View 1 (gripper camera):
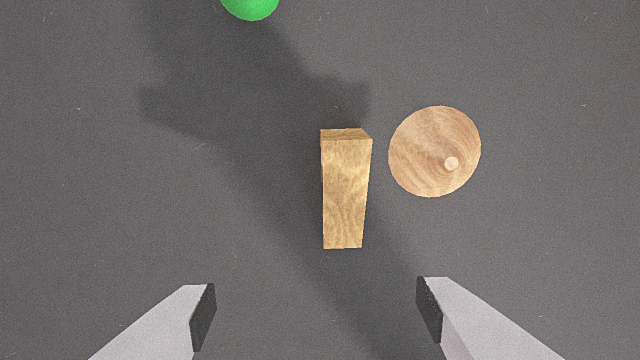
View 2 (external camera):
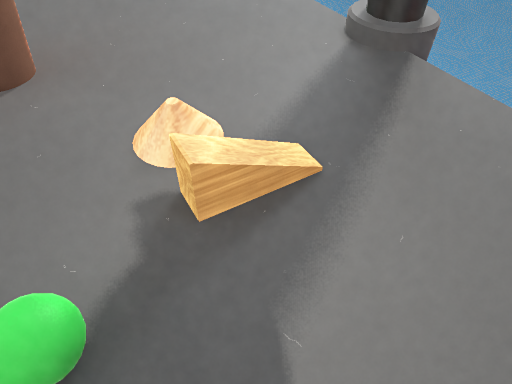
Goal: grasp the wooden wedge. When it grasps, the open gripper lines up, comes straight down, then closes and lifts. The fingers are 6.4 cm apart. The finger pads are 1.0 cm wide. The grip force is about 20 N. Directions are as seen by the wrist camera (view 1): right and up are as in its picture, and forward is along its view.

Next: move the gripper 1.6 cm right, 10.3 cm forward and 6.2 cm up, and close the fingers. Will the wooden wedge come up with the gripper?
Yes

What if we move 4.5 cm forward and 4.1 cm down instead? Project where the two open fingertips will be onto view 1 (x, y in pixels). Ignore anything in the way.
(246, 353) and (388, 348)

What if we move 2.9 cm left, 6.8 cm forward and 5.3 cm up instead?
(199, 148) and (323, 145)

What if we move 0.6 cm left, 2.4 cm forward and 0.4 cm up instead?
(219, 265) and (383, 259)

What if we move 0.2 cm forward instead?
(218, 293) and (413, 286)

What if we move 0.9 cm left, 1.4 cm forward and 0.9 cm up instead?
(201, 256) and (379, 251)

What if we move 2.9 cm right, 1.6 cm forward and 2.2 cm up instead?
(308, 219) and (482, 214)
